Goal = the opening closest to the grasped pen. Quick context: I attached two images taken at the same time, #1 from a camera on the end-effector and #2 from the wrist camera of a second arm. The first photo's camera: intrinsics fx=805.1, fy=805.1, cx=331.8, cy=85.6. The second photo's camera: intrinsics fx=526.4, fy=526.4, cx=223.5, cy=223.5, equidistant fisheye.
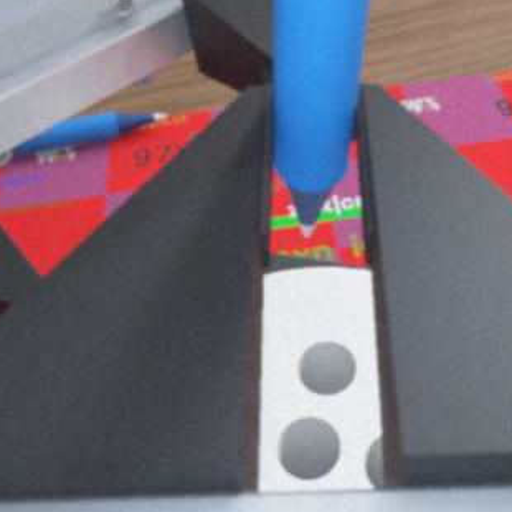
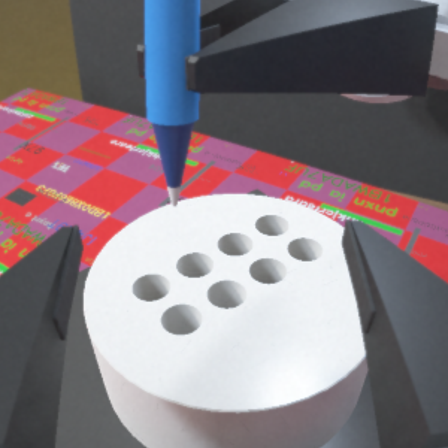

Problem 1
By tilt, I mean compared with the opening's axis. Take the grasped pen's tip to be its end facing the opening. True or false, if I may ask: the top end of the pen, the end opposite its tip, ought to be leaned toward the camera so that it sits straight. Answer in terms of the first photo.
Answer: False
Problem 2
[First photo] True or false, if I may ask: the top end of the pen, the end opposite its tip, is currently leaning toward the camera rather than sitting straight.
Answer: True
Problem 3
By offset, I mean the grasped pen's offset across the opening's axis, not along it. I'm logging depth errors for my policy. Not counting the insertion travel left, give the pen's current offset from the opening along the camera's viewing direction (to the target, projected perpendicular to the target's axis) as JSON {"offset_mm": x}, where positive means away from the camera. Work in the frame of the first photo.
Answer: {"offset_mm": 0.7}
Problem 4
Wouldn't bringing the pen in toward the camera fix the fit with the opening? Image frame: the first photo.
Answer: Yes
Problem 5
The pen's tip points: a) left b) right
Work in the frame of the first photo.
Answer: a
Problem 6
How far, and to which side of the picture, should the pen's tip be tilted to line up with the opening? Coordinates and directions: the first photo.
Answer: 4° to the right
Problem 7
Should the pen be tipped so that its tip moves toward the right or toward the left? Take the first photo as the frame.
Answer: Its tip should move toward the right.
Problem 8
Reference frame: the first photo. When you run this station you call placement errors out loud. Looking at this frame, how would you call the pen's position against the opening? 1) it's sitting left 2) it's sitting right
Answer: 1
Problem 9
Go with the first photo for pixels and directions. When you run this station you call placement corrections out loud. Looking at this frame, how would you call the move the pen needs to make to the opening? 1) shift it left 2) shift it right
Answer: 2
